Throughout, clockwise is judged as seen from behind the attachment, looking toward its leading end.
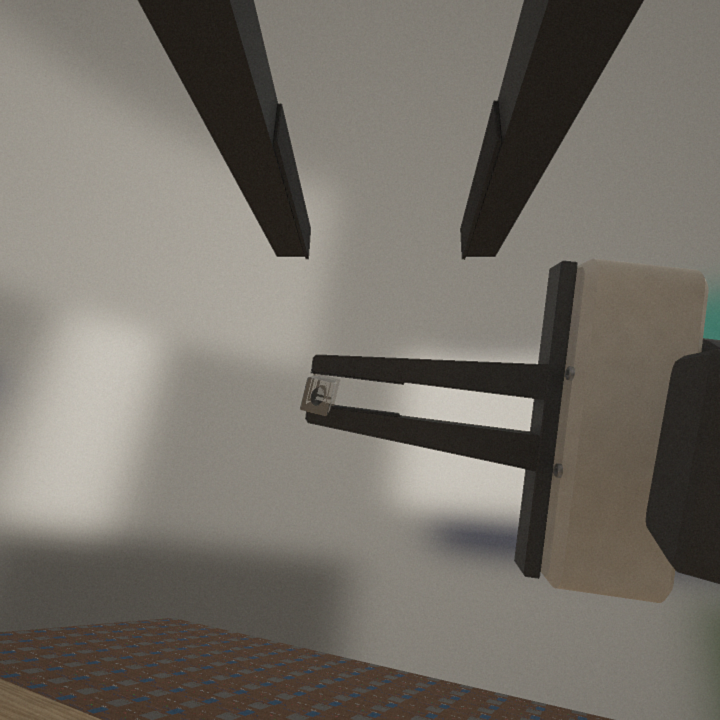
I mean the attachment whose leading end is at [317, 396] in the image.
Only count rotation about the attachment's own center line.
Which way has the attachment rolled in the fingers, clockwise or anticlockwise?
anticlockwise
